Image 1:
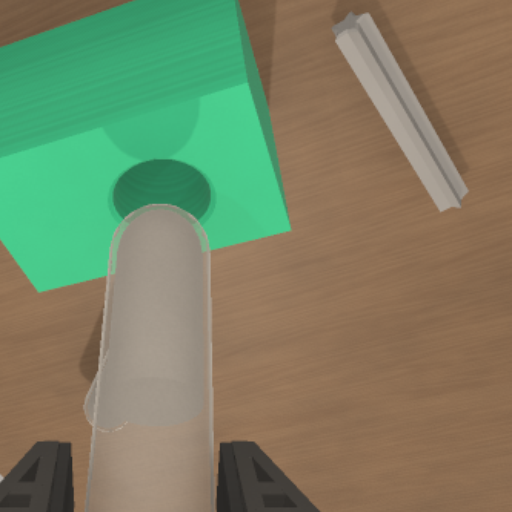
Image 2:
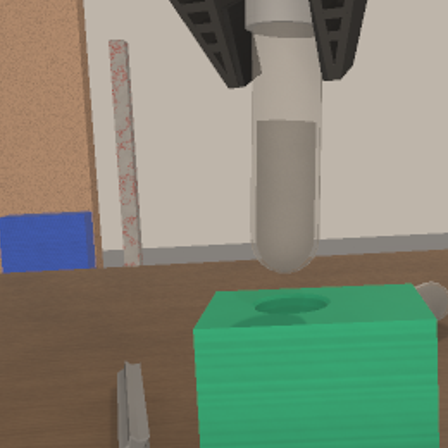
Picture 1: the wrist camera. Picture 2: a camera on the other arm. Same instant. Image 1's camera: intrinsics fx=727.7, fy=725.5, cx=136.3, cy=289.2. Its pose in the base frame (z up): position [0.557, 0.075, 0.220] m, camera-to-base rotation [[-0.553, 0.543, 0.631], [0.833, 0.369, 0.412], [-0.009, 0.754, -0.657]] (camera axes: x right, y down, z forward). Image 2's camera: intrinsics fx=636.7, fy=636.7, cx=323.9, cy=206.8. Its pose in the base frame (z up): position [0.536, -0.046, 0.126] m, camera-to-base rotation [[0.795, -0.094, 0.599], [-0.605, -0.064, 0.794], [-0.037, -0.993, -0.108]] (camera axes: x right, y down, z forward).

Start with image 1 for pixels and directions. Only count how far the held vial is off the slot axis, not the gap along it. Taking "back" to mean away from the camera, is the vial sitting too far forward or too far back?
too far forward

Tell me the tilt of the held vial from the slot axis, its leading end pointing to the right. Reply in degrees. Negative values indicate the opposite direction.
2

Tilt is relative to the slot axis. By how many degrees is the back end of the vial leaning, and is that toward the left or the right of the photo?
2°, toward the left.

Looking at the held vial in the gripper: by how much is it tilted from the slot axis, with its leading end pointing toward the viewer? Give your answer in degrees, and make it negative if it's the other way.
3

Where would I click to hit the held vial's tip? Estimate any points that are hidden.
[161, 218]

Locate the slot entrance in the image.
[161, 201]

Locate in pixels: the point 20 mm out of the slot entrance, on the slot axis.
[162, 250]

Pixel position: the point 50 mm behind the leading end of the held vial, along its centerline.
[154, 376]

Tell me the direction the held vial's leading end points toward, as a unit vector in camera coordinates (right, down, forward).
[0.05, -0.79, 0.62]

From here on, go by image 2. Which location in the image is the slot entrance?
[290, 303]

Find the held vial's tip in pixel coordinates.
[284, 272]

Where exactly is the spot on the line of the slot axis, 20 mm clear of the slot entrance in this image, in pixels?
[288, 252]

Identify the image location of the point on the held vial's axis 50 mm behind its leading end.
[286, 140]

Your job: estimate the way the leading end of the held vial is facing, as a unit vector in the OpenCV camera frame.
[-0.02, 1.00, 0.07]

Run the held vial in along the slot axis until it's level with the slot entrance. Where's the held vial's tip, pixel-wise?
[286, 307]

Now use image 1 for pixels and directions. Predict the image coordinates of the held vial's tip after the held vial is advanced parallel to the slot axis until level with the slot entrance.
[160, 185]
